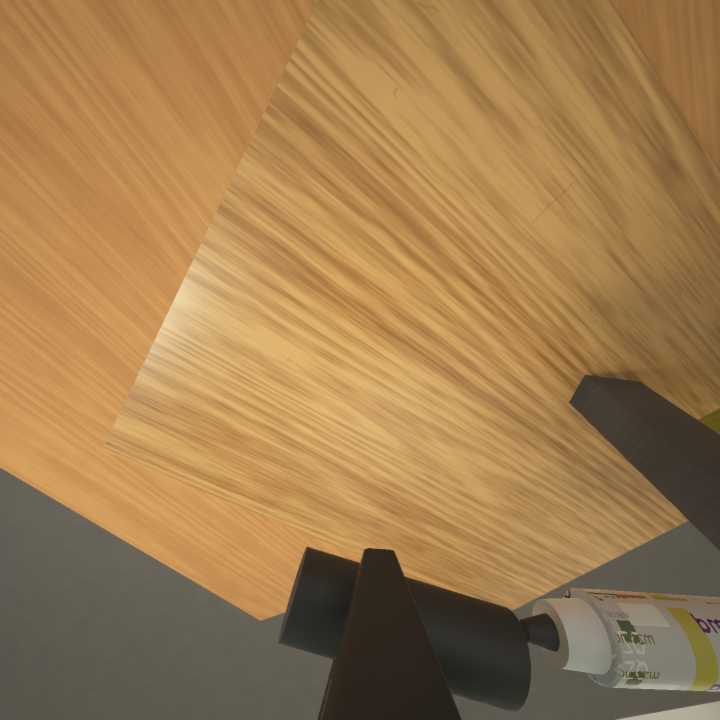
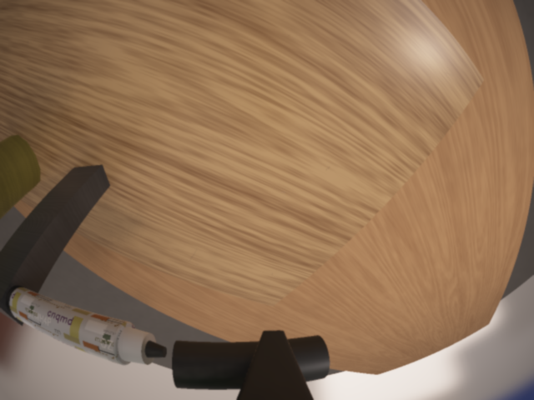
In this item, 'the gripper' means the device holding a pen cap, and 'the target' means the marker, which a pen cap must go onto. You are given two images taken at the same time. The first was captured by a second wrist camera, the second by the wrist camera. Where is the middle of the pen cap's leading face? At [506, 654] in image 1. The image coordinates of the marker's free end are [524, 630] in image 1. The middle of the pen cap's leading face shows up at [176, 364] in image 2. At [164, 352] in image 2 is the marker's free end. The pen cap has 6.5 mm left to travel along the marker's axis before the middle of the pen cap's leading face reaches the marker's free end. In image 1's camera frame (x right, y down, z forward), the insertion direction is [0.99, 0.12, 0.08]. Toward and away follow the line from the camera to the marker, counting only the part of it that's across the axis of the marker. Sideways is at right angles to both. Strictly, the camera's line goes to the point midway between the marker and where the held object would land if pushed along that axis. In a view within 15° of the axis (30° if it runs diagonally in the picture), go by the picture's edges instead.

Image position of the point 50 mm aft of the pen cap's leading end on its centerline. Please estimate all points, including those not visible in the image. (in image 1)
[321, 599]
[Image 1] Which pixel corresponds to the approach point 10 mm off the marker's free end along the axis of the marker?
[488, 628]
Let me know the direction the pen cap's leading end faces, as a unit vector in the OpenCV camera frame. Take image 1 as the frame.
[0.95, 0.31, 0.04]
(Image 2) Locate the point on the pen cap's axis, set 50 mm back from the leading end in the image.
[303, 359]
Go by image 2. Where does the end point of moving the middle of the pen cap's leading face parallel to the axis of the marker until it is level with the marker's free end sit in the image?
[161, 361]
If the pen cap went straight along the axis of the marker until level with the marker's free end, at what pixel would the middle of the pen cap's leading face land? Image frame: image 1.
[530, 655]
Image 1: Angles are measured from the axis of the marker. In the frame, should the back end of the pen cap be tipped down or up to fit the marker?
down
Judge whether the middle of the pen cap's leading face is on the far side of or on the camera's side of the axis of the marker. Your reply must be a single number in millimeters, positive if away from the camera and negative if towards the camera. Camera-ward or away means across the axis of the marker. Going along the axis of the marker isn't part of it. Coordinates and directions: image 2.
-2.6
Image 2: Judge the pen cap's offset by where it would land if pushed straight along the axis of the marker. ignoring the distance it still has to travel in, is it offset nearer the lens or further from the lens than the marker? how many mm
nearer the lens, 2.6 mm
